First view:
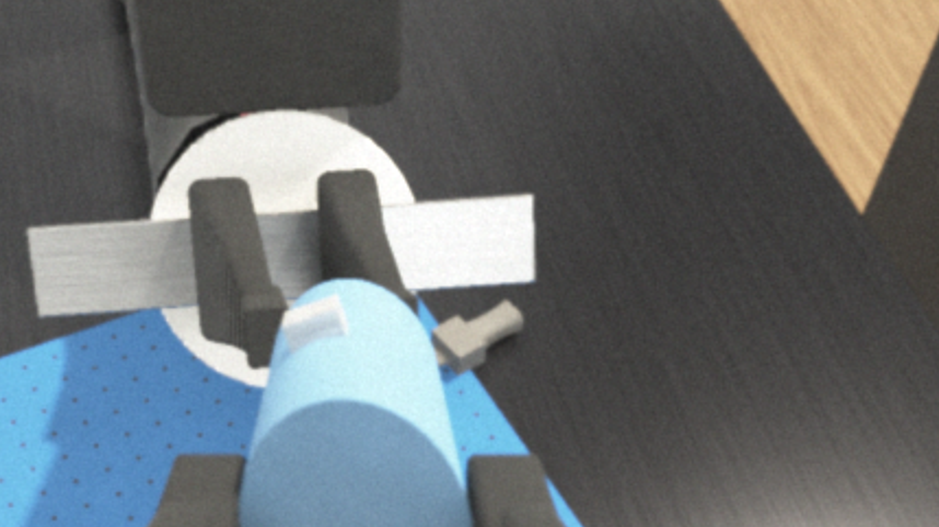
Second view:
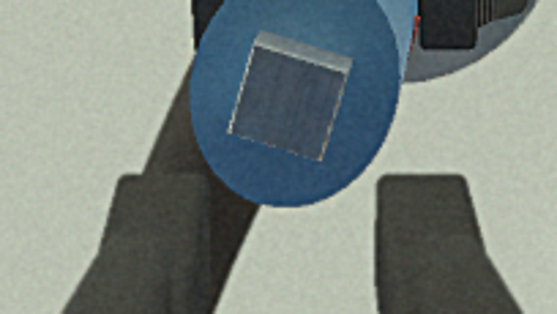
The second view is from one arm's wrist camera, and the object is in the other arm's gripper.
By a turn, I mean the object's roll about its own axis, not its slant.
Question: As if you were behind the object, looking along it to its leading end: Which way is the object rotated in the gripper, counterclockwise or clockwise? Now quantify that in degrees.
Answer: counterclockwise, 18.9°
